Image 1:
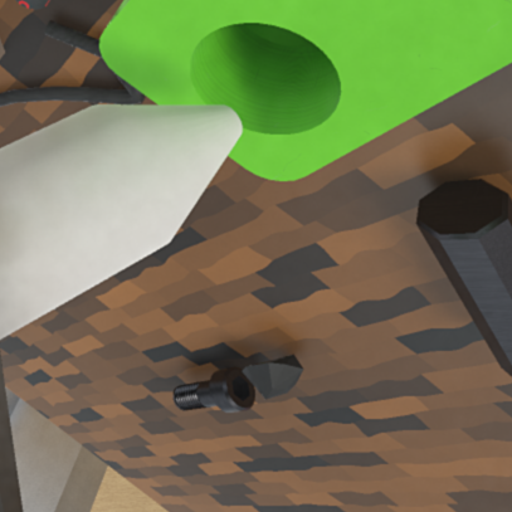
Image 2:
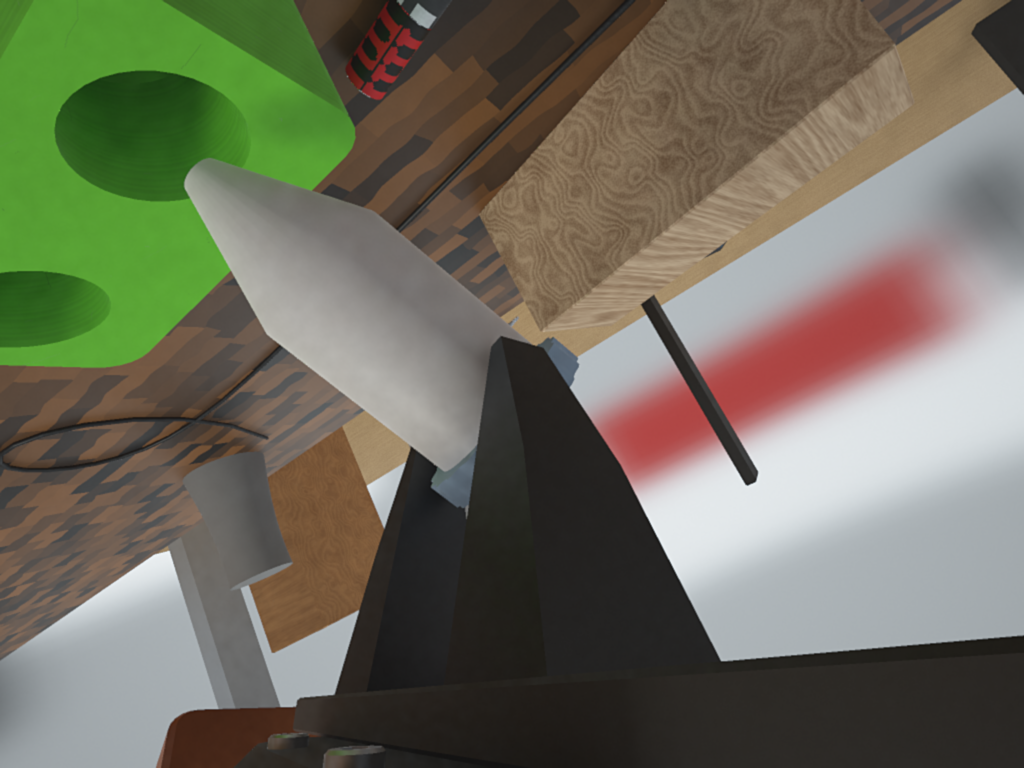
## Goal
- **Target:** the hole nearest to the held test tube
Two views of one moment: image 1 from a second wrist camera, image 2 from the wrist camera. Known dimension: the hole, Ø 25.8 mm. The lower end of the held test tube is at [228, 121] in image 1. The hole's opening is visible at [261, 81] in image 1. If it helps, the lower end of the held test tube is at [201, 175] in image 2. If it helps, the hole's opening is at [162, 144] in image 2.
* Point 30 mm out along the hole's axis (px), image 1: [213, 206]
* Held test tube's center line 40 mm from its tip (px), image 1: [34, 221]
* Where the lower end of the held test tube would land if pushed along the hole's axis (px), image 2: [183, 129]
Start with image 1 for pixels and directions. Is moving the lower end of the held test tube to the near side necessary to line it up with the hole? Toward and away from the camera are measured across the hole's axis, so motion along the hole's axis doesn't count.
Yes
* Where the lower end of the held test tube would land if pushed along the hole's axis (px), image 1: [242, 88]
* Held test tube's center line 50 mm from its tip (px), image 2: [461, 385]
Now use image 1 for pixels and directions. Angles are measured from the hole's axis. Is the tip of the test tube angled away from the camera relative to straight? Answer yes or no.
no
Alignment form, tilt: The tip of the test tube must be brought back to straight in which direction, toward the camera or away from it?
The tip must be brought back 2° away from the camera.
